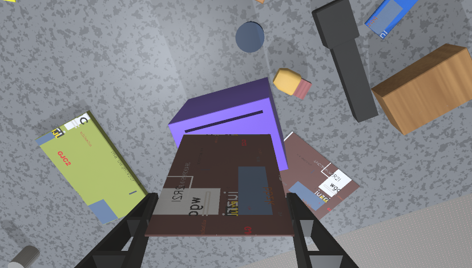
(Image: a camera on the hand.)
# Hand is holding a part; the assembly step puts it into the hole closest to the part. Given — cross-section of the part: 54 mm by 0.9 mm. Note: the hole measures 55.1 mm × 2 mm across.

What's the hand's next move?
Tilt the part's rear end 5° to the left, pivoting on its tip. Twist it 17° anticlockwise, as seen from its rear end. Move the part 5.1 mm to the left and 1.1 mm nearer to the camera. Then guide it straight in.
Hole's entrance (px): (222, 121)
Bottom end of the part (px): (227, 134)
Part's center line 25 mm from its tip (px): (225, 154)
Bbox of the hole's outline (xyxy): [184, 110, 262, 132]
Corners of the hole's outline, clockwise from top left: (184, 130), (261, 110), (262, 113), (185, 132)
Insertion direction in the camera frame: [0.08, -0.39, 0.92]
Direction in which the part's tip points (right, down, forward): [0.00, -0.42, 0.91]
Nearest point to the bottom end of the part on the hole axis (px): (219, 130)
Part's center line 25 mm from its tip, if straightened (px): (222, 152)
